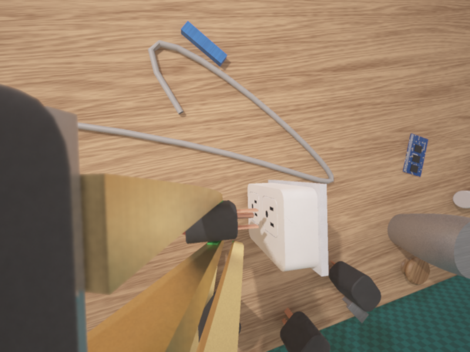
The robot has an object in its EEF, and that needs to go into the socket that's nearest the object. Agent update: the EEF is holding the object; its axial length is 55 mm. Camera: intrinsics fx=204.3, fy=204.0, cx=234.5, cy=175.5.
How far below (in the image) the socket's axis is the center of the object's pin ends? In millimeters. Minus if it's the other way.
0

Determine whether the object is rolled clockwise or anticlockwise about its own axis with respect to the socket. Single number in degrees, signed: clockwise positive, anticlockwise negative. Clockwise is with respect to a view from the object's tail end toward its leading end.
0

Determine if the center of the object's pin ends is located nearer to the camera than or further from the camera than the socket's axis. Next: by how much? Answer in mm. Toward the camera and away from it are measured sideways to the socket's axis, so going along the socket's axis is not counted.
Hard to tell from this view: probably between 6 mm nearer and 4 mm further. I'd look again from closer, or from another side.

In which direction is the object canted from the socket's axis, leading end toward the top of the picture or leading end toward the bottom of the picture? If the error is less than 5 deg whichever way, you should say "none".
none

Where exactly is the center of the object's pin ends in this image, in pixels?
(255, 216)

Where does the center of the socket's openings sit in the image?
(269, 215)

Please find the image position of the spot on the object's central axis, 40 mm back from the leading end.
(205, 220)

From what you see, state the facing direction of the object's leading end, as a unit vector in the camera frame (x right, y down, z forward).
[0.98, -0.03, 0.21]

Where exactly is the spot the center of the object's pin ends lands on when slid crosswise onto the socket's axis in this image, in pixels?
(255, 216)

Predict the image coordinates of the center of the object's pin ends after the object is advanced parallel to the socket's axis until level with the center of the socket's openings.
(269, 215)
